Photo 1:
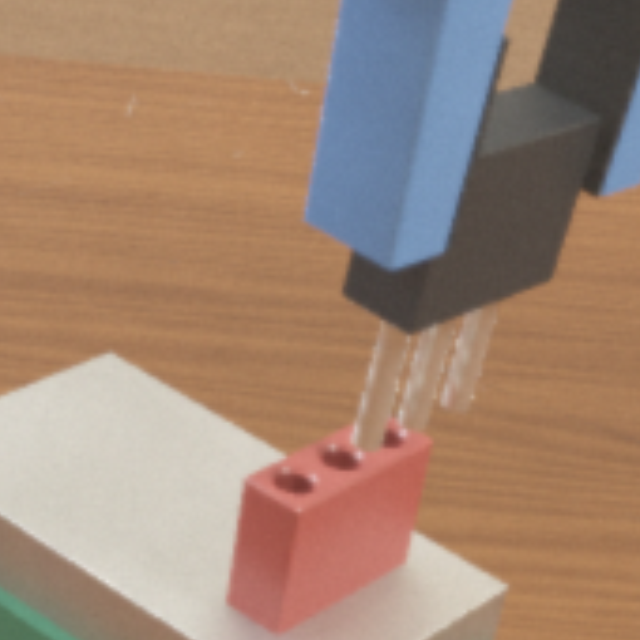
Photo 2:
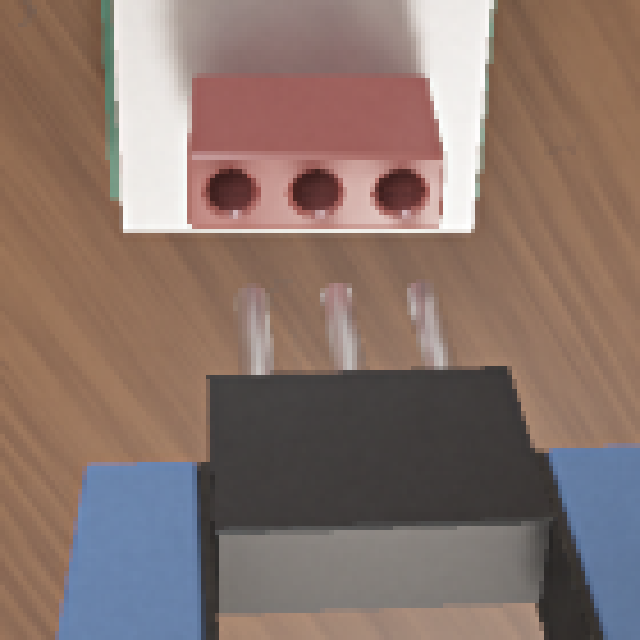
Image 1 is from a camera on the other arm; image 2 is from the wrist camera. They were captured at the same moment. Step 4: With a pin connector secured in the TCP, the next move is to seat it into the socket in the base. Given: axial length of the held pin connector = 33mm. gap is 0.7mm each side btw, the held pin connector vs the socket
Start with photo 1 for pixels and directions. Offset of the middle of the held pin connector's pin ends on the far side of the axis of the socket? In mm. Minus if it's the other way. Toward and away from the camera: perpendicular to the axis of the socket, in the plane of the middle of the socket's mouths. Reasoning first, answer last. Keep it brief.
Photo 1: tip at [411, 424], socket at [341, 457]
Photo 2: tip at [336, 296], socket at [315, 193]
Let g be the gap along the axis, d the offset away from photo 1's camera, and s the offset to the right in photo 1
s ≈ 6.8 mm
In photo 1 it looks 4.8 mm out along the axis: 0.86 g + 0.5 d - 0.01 s = 4.8
In photo 2 it looks 1.2 mm across the axis (right is positive): 0.88 d + 0.47 s = 1.2
Solving: g = 7.0 mm, d = -2.3 mm
Answer: -2.3
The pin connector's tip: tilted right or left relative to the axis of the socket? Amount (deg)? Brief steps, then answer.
Tip at [411, 424]
30 mm back along its center line: [487, 151]
If it were straight, that would be at [469, 150]
The difference has a component of 18.8 px right
At about 10.28 px/mm, that's 18.8 / 10.28 = 1.8 mm
Its back end leans asin(1.8 / 30) = 3° that way, so its tip points left
Answer: left, 3°
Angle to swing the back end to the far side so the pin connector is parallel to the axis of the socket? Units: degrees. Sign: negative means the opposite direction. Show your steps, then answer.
If it were straight, the pin connector would be seen about 61° from end-on
It's seen about 62° from end-on
Its back end leans 62 - 61 = 1° to the far side, so its tip points to the near side
Answer: -1
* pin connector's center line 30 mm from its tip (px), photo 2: [377, 537]
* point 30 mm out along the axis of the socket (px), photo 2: [331, 395]
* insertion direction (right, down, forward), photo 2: [0.01, -0.49, 0.87]
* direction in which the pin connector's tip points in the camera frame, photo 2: [-0.05, -0.52, 0.85]
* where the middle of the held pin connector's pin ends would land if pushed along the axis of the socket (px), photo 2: [333, 255]
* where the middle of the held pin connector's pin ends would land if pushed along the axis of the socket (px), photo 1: [399, 479]
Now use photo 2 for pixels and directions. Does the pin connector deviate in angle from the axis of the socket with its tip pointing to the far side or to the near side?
near side
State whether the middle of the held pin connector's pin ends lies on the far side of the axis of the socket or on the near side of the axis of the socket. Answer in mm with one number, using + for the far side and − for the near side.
+7.1
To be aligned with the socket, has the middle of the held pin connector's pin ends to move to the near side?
yes
